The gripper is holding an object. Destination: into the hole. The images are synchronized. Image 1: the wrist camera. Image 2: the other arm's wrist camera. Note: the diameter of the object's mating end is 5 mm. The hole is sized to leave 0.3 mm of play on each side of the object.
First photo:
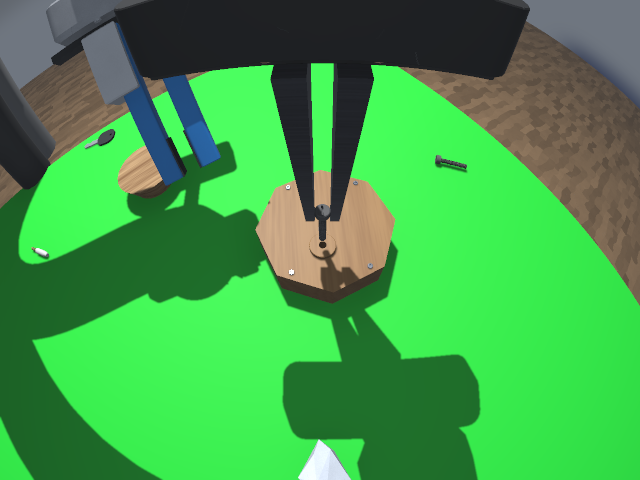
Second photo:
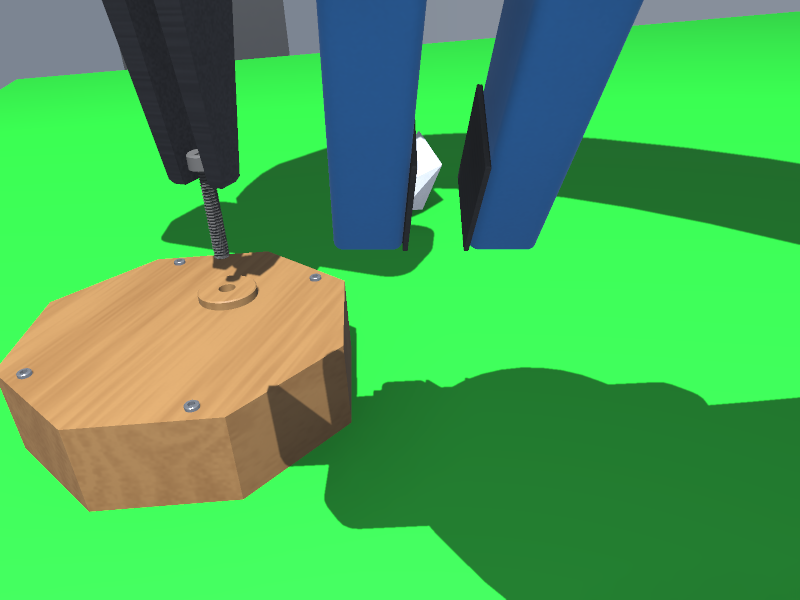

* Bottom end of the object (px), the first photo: [322, 237]
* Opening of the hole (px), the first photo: [322, 244]
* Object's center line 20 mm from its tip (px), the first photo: [322, 222]
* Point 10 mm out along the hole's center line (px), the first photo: [322, 238]
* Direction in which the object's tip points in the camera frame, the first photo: [0.01, 0.47, 0.88]
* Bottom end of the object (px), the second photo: [222, 256]
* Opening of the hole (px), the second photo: [227, 288]
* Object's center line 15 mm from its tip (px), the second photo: [213, 212]
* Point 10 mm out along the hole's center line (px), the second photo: [221, 260]
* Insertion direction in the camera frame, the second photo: [0.05, 0.87, 0.49]
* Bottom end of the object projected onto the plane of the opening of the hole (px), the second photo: [228, 287]
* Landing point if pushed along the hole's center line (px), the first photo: [322, 245]
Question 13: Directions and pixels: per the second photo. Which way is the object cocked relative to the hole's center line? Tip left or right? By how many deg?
0°
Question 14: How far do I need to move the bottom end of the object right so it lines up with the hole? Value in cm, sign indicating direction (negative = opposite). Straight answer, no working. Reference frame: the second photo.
-0.05
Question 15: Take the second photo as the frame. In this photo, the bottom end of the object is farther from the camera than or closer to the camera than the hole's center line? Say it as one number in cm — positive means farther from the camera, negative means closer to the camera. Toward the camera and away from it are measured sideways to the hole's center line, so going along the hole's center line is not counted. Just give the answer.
+0.03
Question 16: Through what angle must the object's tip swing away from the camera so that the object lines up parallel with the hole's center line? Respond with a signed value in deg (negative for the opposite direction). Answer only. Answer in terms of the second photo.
0
